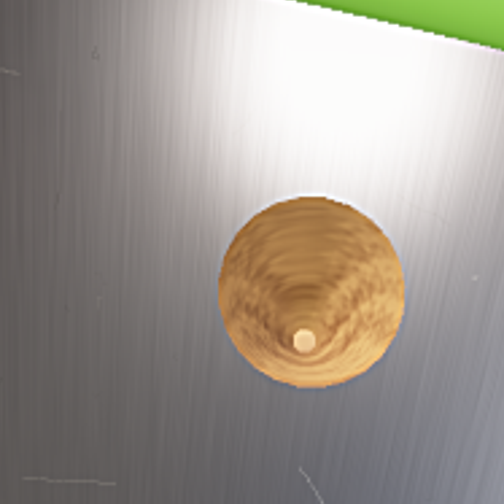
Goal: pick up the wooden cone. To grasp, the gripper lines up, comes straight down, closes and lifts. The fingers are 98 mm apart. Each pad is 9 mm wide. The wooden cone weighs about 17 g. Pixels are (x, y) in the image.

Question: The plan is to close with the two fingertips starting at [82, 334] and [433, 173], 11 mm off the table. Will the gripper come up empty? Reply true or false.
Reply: true
